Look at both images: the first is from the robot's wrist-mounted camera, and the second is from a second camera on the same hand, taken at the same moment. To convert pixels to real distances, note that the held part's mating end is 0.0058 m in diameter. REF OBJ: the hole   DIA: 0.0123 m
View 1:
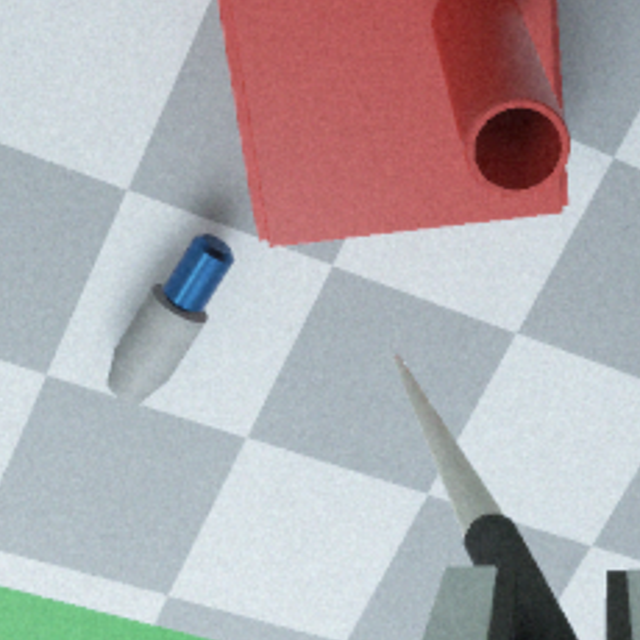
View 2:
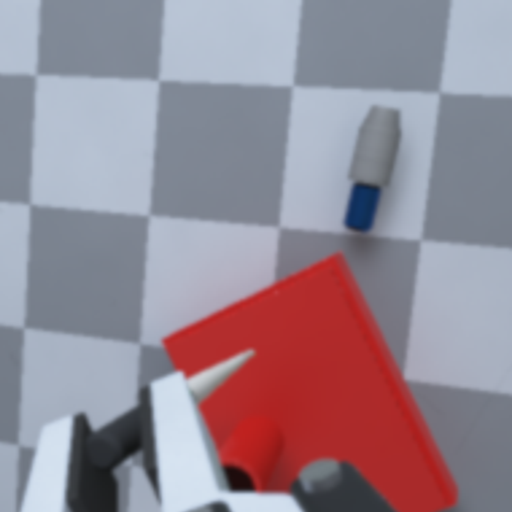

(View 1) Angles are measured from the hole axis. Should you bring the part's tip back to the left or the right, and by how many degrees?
The right, 10°
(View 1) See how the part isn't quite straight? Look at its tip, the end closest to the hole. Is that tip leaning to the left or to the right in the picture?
Left
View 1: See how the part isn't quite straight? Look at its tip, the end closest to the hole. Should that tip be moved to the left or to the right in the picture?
Right
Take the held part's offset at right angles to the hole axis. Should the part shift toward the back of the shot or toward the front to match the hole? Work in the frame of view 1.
Toward the front
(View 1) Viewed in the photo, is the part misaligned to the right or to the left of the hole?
Left
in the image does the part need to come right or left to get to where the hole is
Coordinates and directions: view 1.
right
